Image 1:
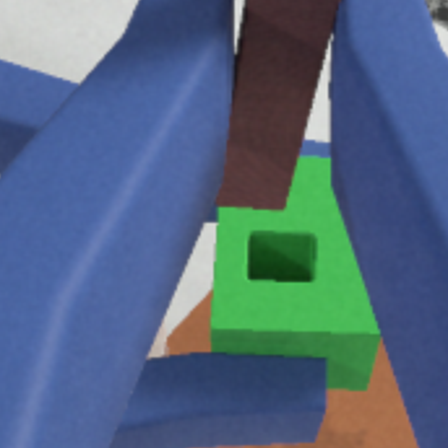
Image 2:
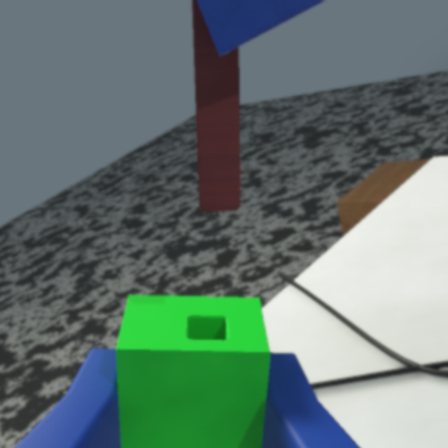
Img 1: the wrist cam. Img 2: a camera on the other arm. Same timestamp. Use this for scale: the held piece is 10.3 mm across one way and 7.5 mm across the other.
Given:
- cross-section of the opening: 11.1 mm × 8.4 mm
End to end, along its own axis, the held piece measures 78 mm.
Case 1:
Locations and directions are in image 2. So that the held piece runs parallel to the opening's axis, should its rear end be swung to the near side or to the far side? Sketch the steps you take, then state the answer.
If it were straight, the held piece would be seen about 74° from end-on
It's seen about 80° from end-on
Its rear end leans 80 - 74 = 6° to the far side, so its leading end points to the near side
Final answer: Near side
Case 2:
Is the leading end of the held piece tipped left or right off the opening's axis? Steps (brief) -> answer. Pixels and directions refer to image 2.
Leading end at (219, 206)
20 mm back along its center line: (216, 89)
If it were straight, that would be at (223, 89)
The difference has a component of 7.3 px left
At about 5.79 px/mm, that's 7.3 / 5.79 = 1.3 mm
Its rear end leans asin(1.3 / 20) = 4° that way, so its leading end points right
Final answer: Right
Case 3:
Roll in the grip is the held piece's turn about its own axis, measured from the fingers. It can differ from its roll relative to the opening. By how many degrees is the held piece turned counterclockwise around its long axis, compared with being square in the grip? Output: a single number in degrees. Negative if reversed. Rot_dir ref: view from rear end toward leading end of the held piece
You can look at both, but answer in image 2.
1
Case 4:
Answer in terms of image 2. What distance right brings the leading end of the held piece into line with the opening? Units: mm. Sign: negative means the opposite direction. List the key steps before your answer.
Leading end at (219, 206), opening at (207, 327)
Gap along the axis ≈ 27.8 mm
Pushed straight in, it lands at (213, 337)
Its miss has a component of 6.4 px right
Scale that way ≈ 4.64 px/mm
Offset = 6.4 / 4.64 = 1.4 mm
Final answer: -1.4
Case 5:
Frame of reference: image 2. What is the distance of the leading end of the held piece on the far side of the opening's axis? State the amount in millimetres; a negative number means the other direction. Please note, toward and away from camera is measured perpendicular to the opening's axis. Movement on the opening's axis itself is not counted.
-5.0
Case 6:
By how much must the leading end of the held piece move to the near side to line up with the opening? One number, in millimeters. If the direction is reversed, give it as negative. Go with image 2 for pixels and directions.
-5.0
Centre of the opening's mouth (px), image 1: (280, 256)
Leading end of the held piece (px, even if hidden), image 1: (250, 188)
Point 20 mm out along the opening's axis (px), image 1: (283, 204)
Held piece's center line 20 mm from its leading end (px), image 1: (266, 114)
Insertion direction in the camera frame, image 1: [-0.05, 0.56, 0.83]
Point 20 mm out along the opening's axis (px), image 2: (210, 238)
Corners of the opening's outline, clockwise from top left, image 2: (189, 315), (226, 316), (227, 339), (188, 338)
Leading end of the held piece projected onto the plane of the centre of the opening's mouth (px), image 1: (250, 262)
